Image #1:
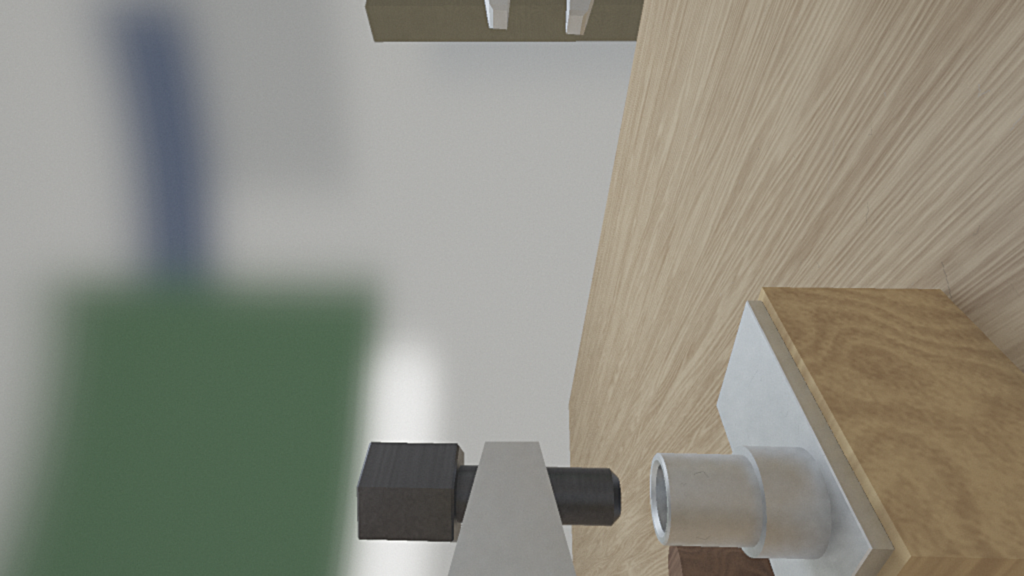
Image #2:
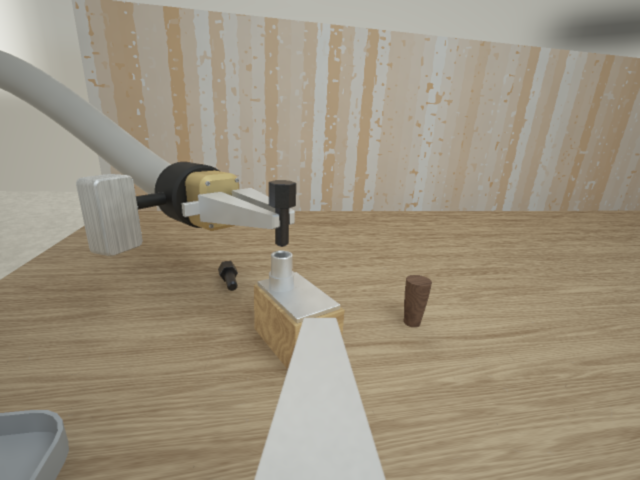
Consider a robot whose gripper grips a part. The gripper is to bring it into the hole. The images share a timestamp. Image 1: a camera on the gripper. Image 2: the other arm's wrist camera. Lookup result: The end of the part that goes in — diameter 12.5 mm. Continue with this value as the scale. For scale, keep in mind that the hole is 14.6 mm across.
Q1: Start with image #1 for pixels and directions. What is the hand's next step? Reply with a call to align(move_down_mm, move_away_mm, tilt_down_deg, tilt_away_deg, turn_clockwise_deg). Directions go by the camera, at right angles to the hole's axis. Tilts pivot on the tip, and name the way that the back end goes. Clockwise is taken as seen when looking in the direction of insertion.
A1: align(0.0, 0.0, 0, 0, 0)
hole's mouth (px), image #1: (658, 497)
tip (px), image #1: (618, 496)
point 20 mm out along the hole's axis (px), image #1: (569, 495)
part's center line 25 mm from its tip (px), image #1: (508, 494)
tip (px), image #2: (281, 245)
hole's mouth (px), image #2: (281, 254)
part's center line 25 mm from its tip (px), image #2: (282, 218)
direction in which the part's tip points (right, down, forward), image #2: [-0.05, 0.94, 0.33]
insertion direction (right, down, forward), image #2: [-0.05, 0.94, 0.34]
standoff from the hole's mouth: 9 mm
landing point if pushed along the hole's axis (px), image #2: (281, 254)
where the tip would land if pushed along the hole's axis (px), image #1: (658, 497)
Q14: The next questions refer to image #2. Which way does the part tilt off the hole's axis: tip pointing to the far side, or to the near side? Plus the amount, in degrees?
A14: 0°
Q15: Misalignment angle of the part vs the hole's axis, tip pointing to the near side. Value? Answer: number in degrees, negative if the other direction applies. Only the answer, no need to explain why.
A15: 0
